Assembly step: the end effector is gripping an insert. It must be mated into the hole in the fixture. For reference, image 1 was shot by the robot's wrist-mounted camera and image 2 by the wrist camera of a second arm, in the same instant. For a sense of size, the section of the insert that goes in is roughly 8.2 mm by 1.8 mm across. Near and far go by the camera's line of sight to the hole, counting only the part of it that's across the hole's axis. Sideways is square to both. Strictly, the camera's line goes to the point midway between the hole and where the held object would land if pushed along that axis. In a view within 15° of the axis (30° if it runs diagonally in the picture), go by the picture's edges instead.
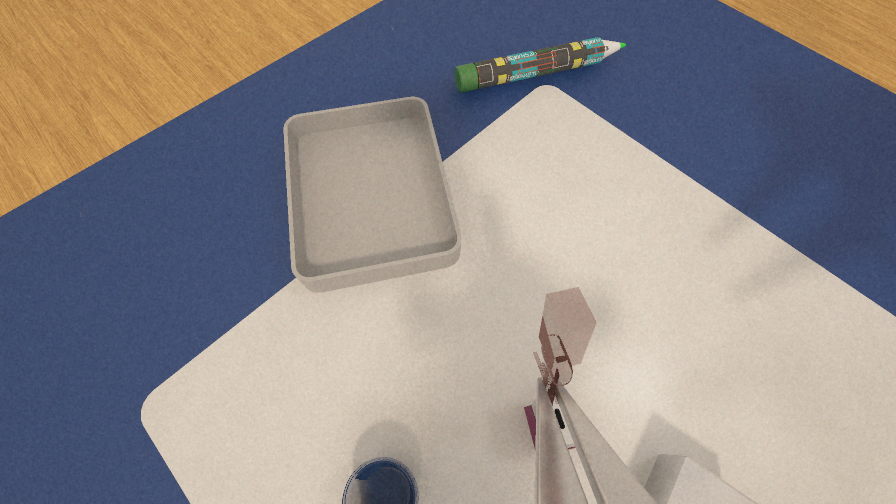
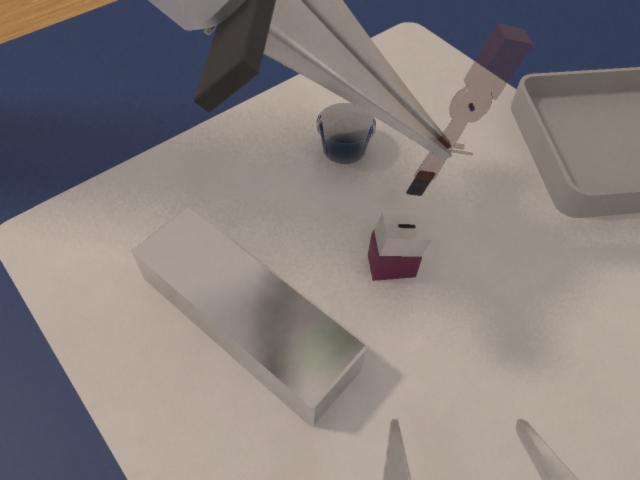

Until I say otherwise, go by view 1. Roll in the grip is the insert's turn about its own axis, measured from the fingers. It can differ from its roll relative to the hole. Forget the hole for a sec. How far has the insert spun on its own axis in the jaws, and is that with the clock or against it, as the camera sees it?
11 degrees against the clock

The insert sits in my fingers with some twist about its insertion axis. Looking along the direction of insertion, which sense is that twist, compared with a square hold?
Counterclockwise

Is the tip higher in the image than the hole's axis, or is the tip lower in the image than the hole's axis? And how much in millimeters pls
0 mm

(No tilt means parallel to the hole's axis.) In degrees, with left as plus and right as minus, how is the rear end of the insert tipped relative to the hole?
+4°

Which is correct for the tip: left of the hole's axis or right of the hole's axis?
left

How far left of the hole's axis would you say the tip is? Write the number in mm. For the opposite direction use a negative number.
10

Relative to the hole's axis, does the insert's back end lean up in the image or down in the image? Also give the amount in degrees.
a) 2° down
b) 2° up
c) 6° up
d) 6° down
c

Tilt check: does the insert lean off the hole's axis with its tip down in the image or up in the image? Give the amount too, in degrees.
6° down

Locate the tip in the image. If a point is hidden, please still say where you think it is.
(541, 413)

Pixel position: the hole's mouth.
(559, 418)

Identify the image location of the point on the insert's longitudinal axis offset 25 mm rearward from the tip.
(547, 391)

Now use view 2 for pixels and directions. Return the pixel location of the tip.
(413, 193)

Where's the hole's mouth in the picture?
(406, 226)

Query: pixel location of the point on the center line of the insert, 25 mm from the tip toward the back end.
(438, 155)

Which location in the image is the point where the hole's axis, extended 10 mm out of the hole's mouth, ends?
(413, 213)

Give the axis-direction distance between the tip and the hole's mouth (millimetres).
12

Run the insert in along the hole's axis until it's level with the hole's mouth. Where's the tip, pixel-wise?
(405, 209)

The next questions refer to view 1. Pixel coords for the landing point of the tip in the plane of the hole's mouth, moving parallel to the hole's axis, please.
(537, 419)

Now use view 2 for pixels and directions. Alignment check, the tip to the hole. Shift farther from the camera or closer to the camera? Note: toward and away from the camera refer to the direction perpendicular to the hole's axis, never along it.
closer
